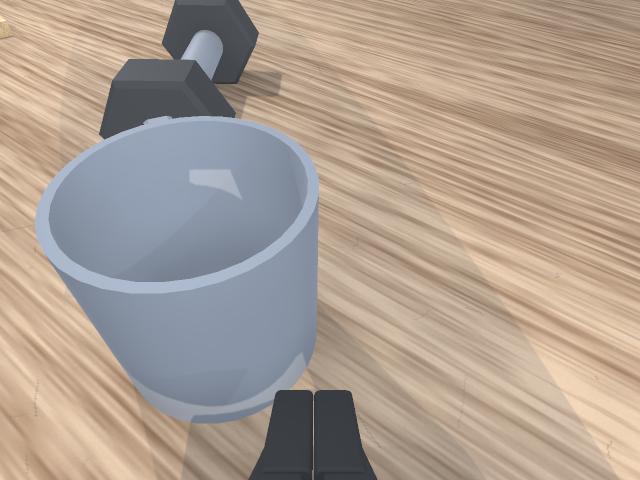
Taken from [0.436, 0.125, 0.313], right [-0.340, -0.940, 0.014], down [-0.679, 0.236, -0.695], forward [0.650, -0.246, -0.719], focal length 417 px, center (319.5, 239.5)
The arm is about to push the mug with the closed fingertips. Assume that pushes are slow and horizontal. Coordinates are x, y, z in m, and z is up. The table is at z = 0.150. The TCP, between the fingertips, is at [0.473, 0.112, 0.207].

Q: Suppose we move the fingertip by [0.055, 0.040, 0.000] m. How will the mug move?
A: It slides, and turns clockwise by about 30° (seen from above).

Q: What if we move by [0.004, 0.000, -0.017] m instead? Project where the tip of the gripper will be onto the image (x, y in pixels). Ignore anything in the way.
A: [309, 433]

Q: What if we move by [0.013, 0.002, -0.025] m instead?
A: [292, 415]

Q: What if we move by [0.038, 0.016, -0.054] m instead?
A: [243, 395]

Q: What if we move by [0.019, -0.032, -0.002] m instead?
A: [391, 327]
